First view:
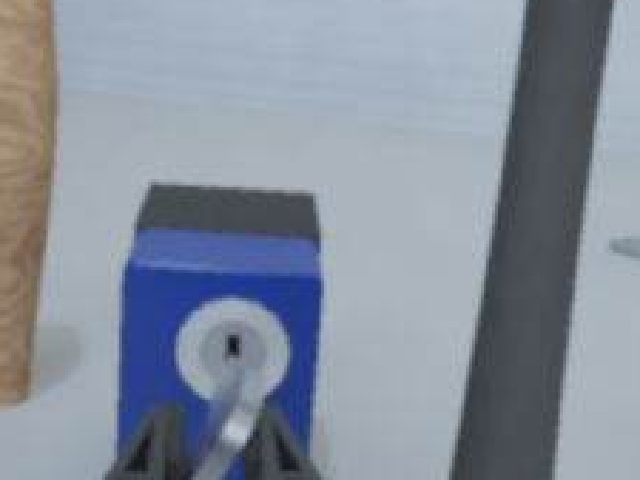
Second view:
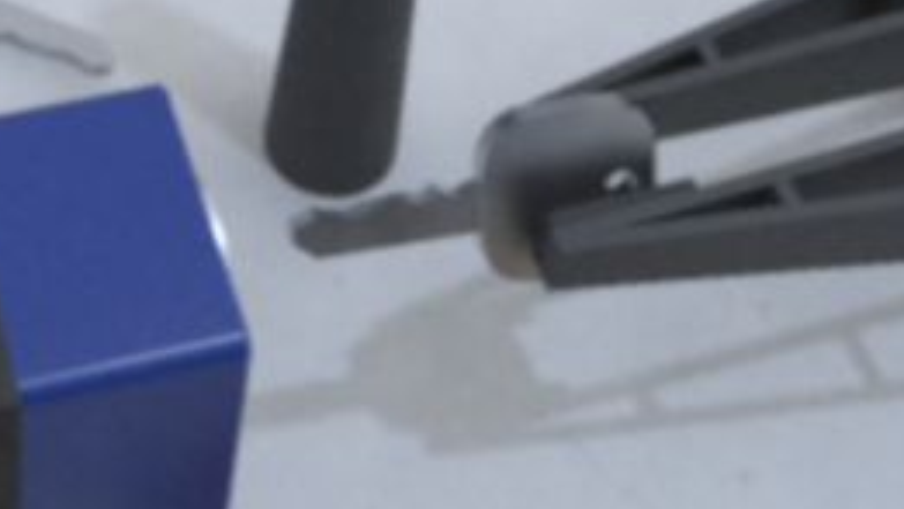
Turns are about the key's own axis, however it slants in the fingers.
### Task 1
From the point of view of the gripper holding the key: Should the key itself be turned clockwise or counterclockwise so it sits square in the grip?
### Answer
Counterclockwise
